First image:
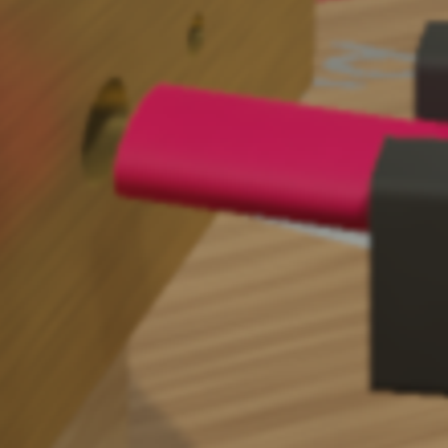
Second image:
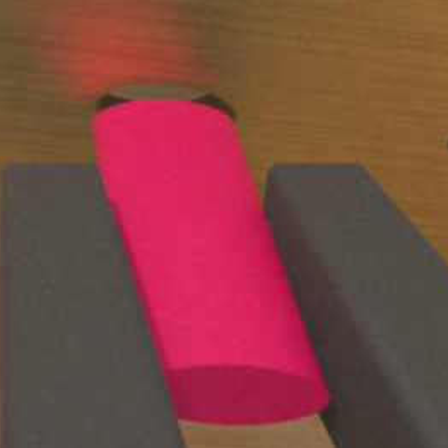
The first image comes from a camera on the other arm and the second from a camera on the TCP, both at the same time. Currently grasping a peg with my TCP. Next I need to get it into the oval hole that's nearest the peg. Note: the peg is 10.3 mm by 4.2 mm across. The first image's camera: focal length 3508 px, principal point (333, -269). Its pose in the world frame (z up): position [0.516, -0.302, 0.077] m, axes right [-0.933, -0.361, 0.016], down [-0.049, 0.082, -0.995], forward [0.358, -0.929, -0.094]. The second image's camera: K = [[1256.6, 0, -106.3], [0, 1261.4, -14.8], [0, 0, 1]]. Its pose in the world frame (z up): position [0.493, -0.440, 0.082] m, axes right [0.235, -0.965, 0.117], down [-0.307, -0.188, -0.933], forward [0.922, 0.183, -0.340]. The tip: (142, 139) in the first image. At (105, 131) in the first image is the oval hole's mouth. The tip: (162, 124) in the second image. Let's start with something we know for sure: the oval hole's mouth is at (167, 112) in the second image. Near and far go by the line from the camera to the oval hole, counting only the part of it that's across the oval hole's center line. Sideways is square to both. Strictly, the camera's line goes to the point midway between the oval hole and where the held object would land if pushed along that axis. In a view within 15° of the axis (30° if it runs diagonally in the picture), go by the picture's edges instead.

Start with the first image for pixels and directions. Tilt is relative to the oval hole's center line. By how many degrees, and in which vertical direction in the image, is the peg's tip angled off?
6° up

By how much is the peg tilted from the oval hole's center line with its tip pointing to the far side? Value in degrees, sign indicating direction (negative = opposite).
2

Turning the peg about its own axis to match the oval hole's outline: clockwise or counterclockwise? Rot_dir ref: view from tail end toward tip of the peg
Clockwise

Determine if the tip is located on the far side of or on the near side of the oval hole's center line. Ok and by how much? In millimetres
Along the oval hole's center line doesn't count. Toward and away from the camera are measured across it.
1 mm to the near side

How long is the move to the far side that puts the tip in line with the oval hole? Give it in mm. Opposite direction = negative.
1
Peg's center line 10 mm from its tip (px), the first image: (361, 171)
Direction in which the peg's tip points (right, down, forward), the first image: [-0.98, -0.12, 0.17]
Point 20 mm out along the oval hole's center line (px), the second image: (235, 260)
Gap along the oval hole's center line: 2 mm
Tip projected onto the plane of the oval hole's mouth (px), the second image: (158, 114)
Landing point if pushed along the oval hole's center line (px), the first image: (102, 138)
